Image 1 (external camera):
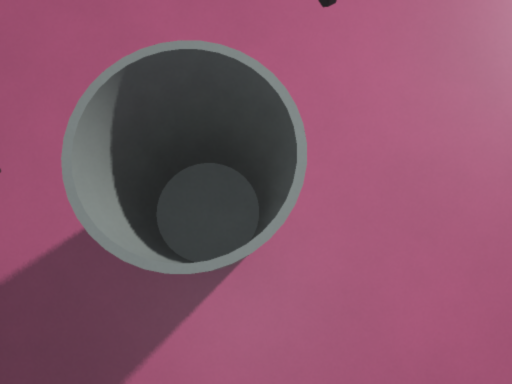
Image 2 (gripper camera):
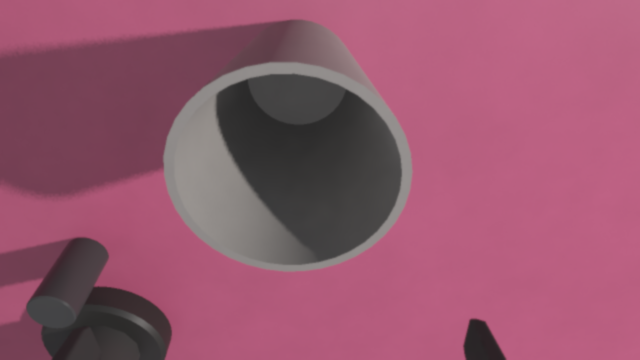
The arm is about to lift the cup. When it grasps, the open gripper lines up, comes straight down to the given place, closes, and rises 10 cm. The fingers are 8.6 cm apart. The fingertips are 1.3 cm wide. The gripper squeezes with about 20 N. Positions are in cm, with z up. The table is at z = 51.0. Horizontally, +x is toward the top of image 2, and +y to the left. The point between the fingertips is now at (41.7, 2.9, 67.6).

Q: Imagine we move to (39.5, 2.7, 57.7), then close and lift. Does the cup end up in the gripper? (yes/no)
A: yes

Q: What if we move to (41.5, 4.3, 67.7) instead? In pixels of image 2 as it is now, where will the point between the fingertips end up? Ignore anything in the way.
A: (219, 346)

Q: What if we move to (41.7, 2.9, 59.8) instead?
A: (293, 163)
